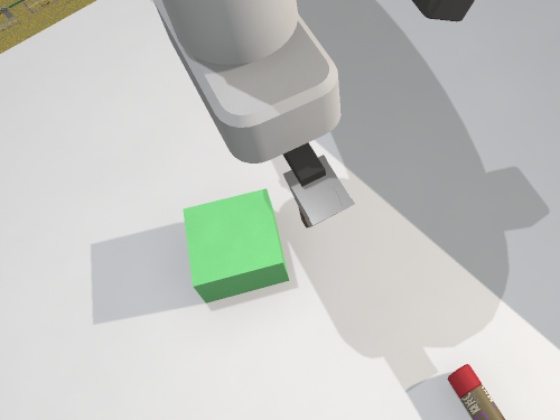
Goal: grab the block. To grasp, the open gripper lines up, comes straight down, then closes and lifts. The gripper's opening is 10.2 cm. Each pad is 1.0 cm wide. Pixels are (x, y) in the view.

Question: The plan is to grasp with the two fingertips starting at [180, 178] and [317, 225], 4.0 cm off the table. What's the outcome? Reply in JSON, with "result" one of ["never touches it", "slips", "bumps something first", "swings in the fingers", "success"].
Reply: {"result": "never touches it"}
